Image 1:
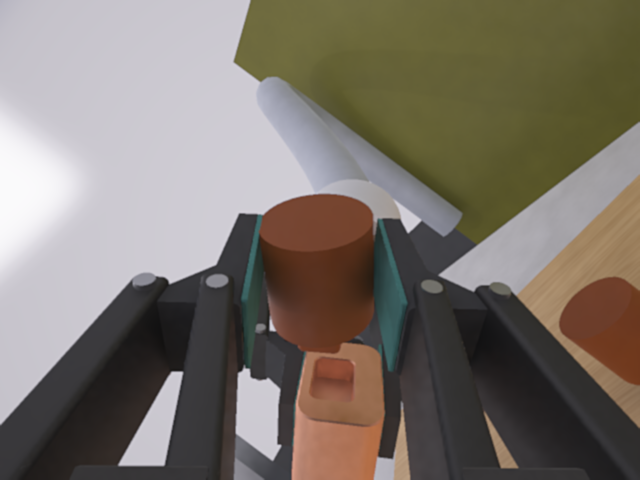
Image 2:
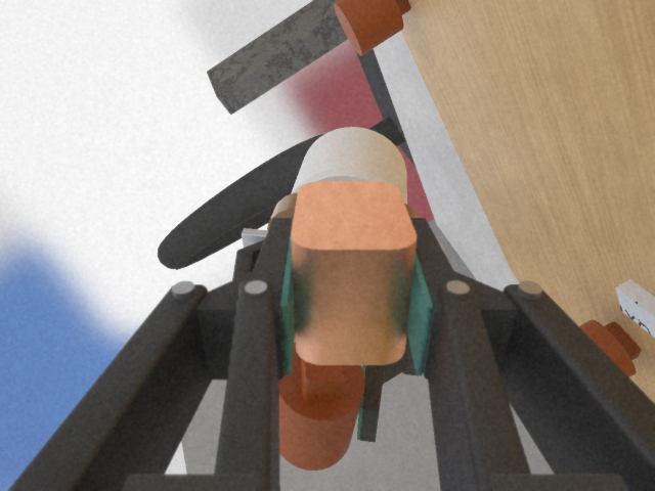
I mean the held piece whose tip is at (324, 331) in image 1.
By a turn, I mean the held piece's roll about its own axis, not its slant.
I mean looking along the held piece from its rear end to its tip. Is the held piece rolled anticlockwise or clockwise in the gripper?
Clockwise
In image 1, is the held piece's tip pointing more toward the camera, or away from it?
Away
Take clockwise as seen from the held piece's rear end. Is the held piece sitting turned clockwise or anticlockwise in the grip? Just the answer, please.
Clockwise
